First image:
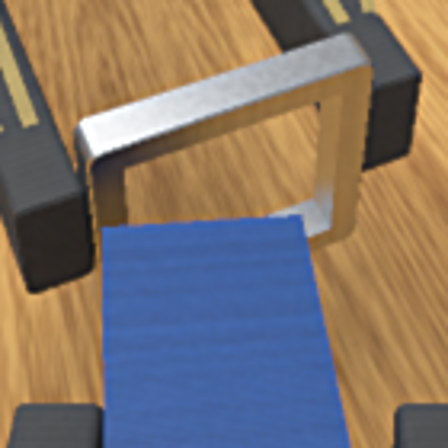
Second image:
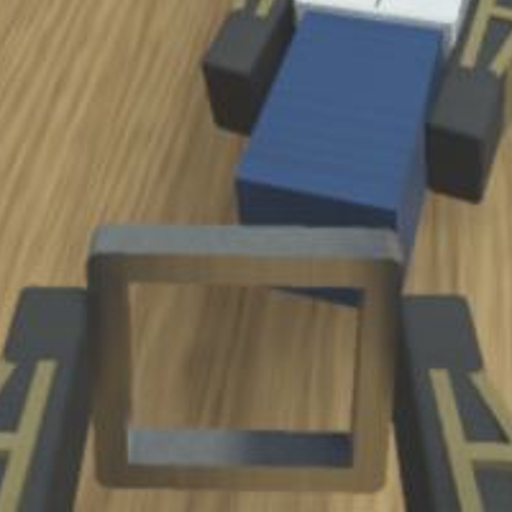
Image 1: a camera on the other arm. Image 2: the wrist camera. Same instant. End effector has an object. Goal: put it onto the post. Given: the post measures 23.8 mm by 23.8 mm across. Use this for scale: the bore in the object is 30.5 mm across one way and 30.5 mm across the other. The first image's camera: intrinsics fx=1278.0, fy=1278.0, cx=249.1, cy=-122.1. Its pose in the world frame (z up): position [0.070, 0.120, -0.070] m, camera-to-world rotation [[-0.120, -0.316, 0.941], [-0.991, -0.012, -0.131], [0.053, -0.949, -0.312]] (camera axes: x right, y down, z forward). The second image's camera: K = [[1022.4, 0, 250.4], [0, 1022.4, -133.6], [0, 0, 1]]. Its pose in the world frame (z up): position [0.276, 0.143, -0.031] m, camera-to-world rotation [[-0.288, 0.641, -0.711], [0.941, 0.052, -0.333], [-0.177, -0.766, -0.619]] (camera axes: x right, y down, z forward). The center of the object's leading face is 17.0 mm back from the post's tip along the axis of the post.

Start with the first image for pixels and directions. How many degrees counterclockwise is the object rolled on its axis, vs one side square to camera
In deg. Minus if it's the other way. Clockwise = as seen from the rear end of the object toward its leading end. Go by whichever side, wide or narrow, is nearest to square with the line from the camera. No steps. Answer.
+16

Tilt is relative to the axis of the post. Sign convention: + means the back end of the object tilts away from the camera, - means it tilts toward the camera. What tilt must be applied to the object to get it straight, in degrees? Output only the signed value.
+14

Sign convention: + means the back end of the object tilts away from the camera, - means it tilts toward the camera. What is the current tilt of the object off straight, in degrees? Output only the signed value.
-14

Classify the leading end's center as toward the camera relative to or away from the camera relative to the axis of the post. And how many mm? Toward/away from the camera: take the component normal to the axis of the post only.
1.3 mm away

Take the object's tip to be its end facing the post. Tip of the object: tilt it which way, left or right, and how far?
17° to the left

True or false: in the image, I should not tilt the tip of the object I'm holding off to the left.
False

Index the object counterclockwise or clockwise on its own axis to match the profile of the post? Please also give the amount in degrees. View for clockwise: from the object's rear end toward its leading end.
4° counterclockwise

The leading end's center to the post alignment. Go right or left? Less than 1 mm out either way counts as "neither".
Left

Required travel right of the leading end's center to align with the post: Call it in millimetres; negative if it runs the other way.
-5.8
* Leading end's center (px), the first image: [236, 201]
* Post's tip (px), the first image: [202, 294]
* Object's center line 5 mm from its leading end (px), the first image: [221, 173]
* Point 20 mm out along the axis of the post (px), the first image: [191, 185]
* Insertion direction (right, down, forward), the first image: [0.11, 0.46, -0.88]
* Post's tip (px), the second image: [316, 249]
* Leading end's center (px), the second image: [243, 344]
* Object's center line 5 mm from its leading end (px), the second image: [242, 374]
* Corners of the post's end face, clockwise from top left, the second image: [233, 177], [397, 210], [397, 318], [246, 282]
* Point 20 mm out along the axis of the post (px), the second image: [277, 372]
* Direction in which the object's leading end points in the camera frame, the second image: [0.01, -0.34, 0.94]
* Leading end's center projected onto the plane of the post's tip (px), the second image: [279, 243]
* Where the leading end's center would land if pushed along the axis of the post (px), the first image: [249, 295]
